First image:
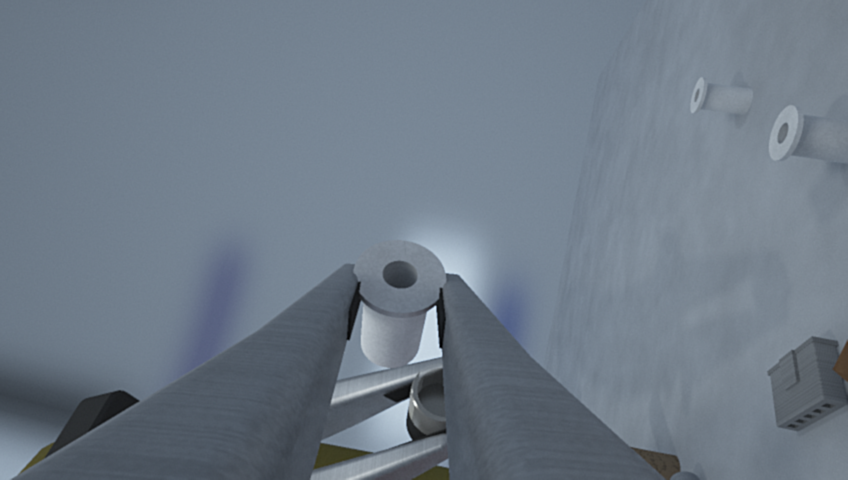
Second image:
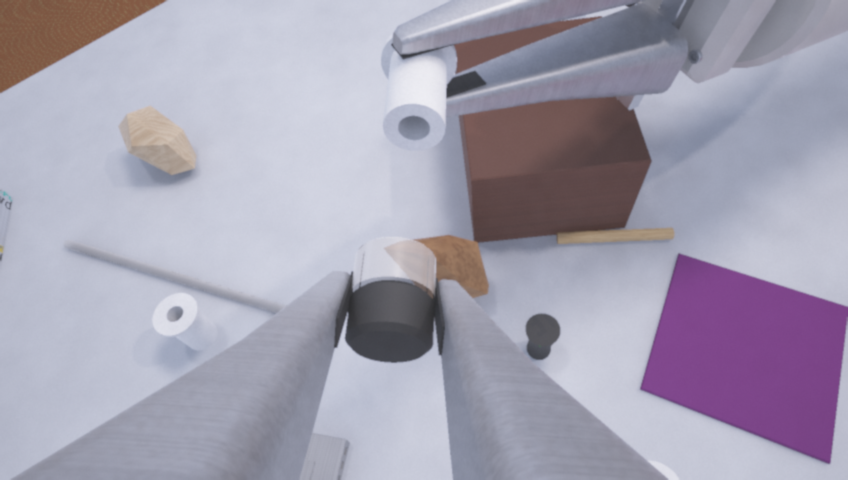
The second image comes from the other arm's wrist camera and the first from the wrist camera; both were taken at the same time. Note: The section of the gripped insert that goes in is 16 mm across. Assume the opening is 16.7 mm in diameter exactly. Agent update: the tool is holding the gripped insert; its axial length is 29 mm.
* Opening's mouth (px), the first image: (443, 391)
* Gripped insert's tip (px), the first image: (390, 341)
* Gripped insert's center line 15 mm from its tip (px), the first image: (395, 309)
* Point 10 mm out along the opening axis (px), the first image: (448, 375)
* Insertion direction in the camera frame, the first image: [-0.10, 0.68, 0.73]
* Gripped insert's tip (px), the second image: (414, 128)
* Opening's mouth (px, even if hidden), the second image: (396, 259)
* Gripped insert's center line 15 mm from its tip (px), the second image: (416, 90)
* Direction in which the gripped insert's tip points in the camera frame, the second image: [-0.04, 0.80, -0.59]
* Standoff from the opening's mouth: 0.028 m
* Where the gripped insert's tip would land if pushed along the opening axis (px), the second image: (407, 216)
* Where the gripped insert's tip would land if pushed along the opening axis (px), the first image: (385, 391)
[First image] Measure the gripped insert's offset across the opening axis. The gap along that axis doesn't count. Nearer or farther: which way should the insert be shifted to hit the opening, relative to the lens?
Farther
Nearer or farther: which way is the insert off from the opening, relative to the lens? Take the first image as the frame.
Nearer
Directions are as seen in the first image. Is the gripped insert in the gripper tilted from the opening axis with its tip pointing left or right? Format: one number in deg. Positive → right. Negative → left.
-1.3
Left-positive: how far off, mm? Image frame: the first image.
18 mm
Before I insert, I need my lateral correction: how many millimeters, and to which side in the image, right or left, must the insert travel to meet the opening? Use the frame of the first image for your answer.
18 mm, right
